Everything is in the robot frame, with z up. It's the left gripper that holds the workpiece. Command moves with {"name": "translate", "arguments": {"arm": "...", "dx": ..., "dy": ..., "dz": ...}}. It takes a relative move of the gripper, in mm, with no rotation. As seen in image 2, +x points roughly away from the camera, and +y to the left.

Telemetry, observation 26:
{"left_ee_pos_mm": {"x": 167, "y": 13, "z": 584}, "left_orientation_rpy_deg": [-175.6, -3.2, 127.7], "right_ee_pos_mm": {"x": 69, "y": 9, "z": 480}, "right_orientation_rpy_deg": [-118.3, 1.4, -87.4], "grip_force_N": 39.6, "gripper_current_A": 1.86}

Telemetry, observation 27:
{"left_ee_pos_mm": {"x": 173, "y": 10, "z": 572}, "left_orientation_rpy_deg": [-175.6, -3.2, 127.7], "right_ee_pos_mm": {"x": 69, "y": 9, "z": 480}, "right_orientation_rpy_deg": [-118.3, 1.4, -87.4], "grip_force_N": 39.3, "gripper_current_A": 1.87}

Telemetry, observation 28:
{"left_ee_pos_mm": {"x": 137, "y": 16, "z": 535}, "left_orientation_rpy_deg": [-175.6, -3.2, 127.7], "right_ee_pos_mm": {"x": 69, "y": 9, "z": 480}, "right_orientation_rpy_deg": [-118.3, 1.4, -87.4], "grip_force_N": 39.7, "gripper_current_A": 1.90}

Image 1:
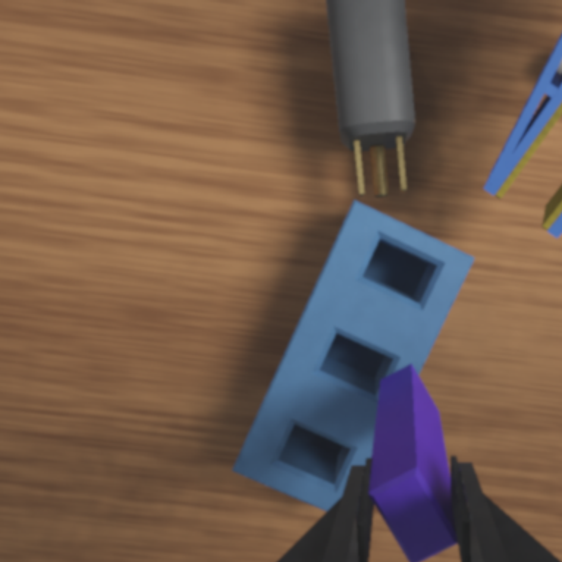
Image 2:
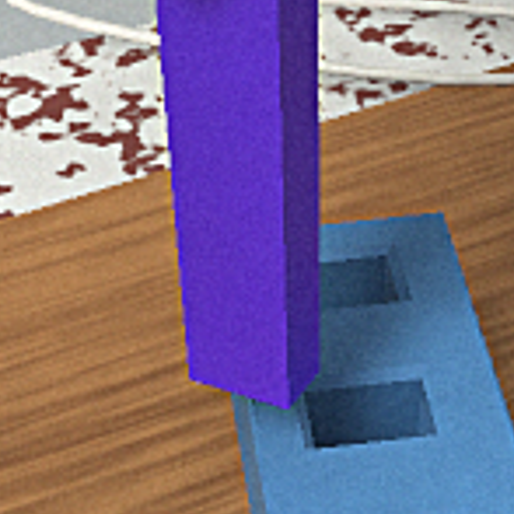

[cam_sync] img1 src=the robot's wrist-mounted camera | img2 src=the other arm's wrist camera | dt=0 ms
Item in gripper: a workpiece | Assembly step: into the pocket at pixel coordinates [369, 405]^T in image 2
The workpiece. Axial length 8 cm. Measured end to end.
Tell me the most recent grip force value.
39.7 N
